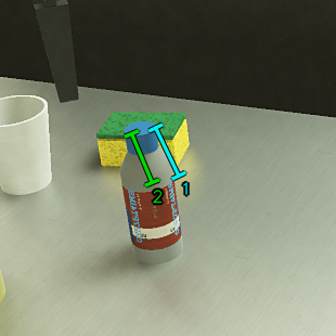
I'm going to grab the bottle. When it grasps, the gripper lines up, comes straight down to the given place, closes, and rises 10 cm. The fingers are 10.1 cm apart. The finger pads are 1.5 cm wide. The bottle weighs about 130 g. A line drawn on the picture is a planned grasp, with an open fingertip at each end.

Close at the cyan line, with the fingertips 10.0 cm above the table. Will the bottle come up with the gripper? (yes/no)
no
